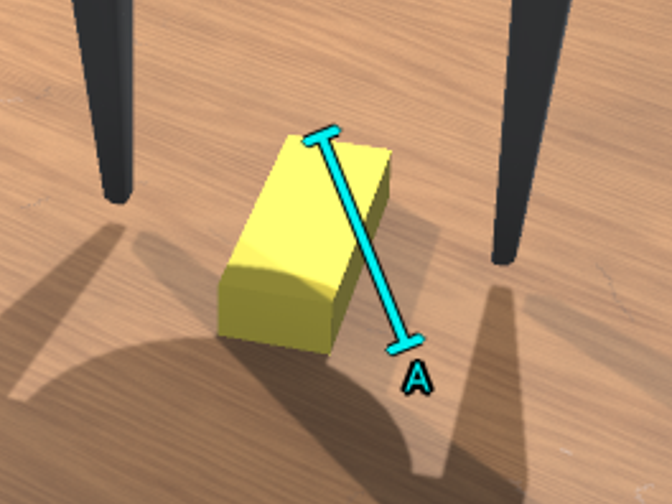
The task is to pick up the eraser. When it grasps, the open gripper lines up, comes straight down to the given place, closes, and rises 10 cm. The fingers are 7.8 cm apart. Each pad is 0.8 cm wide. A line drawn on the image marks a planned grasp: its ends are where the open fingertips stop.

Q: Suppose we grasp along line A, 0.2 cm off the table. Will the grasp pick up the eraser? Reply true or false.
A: false
